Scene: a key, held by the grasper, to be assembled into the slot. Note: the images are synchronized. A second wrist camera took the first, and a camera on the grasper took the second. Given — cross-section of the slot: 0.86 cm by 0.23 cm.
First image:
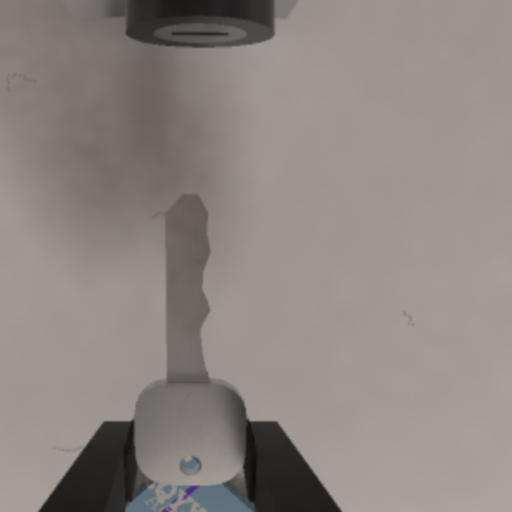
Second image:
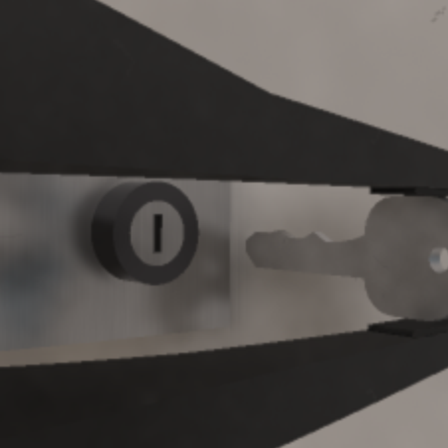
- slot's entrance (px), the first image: [200, 33]
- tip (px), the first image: [190, 194]
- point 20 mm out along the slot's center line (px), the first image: [199, 160]
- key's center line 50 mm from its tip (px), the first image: [190, 475]
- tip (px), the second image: [249, 245]
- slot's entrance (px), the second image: [157, 233]
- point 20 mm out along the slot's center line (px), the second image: [211, 237]
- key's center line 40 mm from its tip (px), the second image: [408, 256]
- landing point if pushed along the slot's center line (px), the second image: [177, 239]
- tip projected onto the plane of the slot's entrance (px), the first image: [191, 40]

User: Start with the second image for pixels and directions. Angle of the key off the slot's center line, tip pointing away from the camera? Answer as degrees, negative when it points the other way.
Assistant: 0.2

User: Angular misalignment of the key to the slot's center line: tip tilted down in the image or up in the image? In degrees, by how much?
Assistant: down, 0.4°

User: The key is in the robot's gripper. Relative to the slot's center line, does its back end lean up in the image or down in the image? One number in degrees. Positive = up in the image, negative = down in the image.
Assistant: 0.4

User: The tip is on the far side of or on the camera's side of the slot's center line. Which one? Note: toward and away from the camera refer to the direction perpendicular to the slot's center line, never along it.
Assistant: far side

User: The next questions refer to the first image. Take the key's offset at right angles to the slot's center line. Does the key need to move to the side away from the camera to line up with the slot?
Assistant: No

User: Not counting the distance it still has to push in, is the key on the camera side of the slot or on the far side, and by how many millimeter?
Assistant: On the far side, 5 mm.
